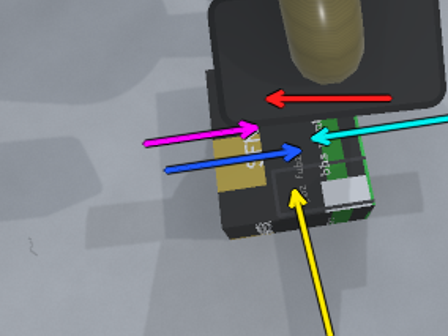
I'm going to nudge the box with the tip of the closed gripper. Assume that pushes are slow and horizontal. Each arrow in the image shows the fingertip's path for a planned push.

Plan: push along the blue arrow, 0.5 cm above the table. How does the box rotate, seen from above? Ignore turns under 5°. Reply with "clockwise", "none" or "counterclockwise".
none
